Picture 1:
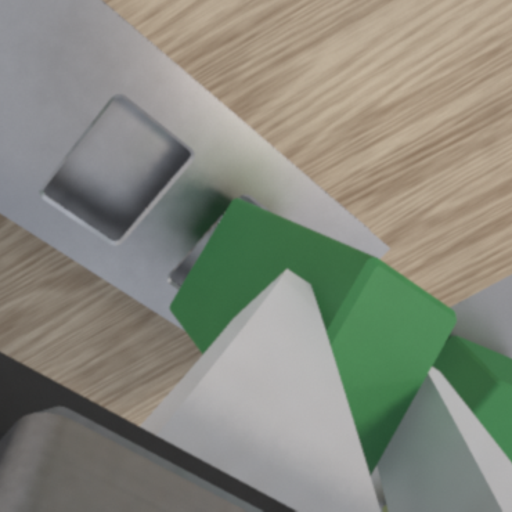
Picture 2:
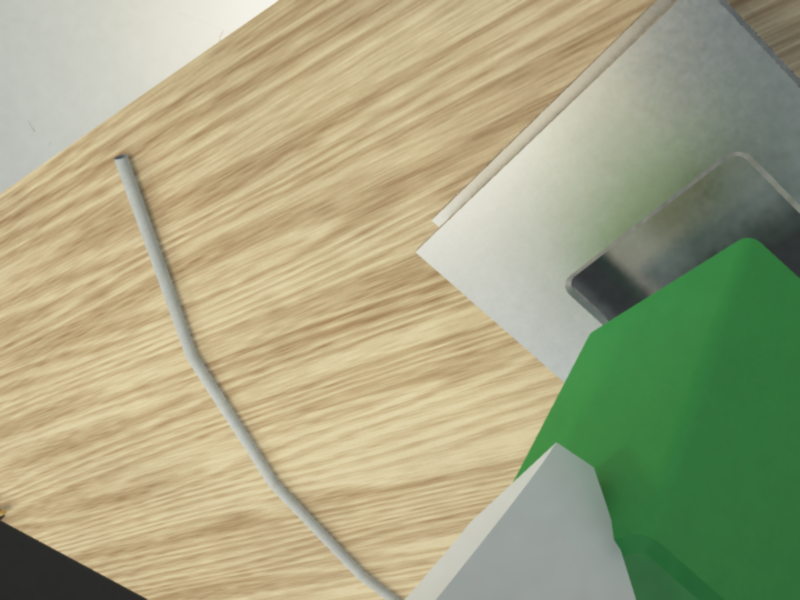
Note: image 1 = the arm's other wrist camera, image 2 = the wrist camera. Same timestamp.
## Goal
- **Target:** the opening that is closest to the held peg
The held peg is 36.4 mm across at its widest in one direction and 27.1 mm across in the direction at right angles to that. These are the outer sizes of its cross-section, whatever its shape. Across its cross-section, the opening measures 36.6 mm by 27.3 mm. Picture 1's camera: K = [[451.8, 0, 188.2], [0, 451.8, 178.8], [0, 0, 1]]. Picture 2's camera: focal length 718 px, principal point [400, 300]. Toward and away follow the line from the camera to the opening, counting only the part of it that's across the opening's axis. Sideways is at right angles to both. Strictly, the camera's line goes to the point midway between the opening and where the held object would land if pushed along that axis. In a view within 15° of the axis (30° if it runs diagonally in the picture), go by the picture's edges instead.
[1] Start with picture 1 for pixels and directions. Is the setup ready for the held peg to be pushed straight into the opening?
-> No. Swing the held peg's back end 17 deg left and 4 deg away from the camera, pivoting on its leading end. Turn it 4 deg clockwise, as seen from its back end. Shift the held peg 2 mm right and 5 mm away from the camera. Then guide it straight in.
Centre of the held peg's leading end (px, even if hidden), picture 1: [235, 271]
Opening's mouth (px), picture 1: [237, 261]
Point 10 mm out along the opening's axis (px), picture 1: [244, 278]
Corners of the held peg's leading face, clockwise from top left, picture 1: [234, 200], [295, 239], [237, 338], [171, 306]
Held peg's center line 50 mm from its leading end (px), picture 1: [356, 364]
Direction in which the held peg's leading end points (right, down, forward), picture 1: [-0.35, -0.16, 0.92]
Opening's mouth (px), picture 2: [698, 275]
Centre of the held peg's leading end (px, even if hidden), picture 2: [720, 341]
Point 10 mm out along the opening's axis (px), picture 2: [703, 306]
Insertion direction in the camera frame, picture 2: [0.26, -0.53, 0.81]
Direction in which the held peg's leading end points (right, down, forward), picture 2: [0.49, -0.61, 0.62]
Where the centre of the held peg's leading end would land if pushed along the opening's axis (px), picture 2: [712, 299]
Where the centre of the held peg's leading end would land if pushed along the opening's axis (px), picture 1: [227, 249]
